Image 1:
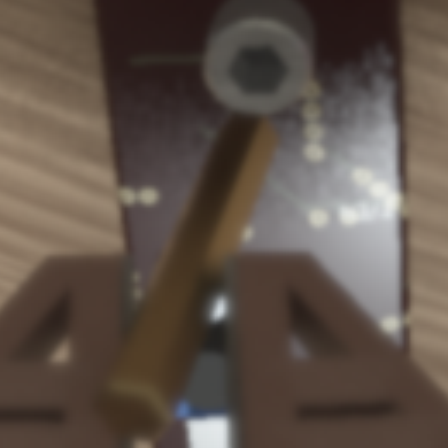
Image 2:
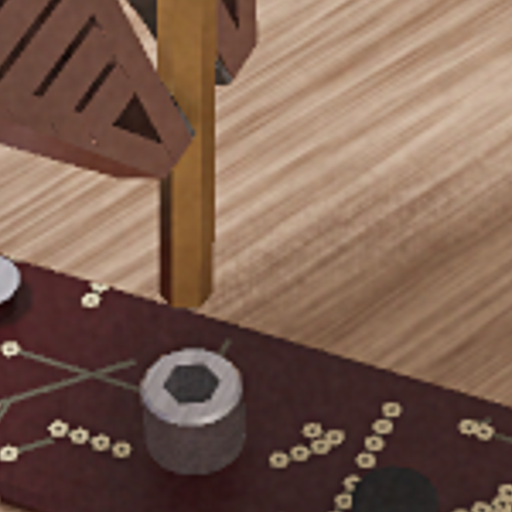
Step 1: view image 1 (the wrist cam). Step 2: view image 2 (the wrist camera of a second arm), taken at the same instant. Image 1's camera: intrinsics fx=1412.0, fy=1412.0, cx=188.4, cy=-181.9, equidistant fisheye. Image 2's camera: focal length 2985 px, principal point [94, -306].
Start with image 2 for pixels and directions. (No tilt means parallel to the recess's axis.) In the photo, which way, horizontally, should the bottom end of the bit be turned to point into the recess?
Right

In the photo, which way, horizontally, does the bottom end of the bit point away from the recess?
Left

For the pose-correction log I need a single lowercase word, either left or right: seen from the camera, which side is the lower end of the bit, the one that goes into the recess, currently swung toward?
left

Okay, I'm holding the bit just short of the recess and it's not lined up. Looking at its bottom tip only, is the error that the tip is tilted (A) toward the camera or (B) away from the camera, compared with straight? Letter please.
A

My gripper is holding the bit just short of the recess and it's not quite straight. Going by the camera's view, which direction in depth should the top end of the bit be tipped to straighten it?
Toward the camera

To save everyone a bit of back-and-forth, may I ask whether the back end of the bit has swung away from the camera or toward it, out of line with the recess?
Away
